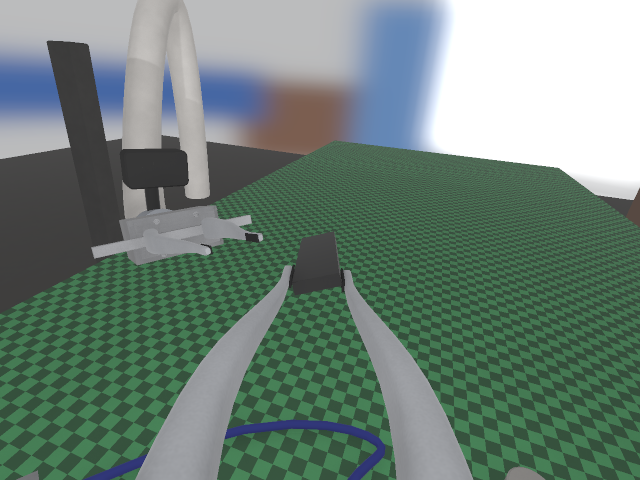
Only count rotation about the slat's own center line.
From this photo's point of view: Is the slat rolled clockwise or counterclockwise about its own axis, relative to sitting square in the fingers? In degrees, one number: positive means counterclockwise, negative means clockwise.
17.3
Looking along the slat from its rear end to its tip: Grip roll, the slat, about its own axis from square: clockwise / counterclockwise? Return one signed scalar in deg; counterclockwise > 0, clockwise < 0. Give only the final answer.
17.3
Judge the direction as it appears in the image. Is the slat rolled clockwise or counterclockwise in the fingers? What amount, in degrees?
Counterclockwise, 17.3 degrees
